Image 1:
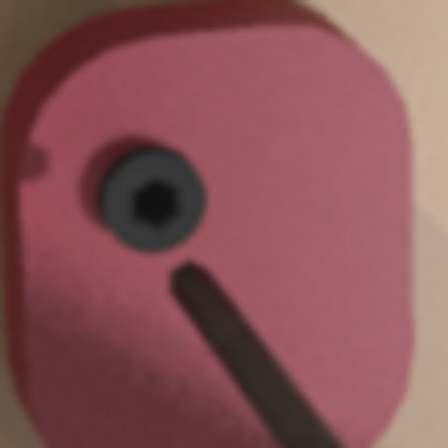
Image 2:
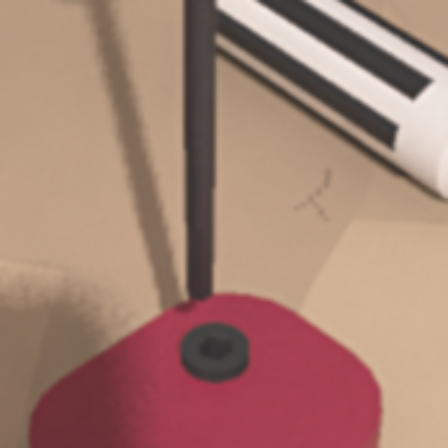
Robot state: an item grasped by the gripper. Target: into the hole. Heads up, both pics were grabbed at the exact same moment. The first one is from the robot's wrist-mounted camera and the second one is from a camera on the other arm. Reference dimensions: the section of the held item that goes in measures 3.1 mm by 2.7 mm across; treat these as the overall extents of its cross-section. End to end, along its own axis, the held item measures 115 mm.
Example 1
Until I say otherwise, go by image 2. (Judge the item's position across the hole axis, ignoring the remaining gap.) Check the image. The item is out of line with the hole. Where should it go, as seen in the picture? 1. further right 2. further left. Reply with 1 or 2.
1

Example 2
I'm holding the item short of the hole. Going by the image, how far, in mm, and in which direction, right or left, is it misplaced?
1.7 mm, left

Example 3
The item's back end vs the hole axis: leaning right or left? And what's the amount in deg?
0°
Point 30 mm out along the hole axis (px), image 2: (217, 124)
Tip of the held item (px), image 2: (199, 293)
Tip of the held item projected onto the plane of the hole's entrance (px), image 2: (199, 355)
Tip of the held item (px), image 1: (187, 279)
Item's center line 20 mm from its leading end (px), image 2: (199, 141)
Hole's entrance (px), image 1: (155, 203)
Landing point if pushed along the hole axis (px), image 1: (153, 233)
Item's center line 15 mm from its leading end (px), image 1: (251, 365)
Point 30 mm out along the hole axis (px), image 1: (281, 370)

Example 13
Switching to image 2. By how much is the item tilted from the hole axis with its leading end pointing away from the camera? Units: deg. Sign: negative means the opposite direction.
0
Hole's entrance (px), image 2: (215, 346)

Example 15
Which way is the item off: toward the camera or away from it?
Toward the camera, 1.4 mm.
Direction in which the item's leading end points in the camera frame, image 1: [-0.17, -0.28, 0.94]
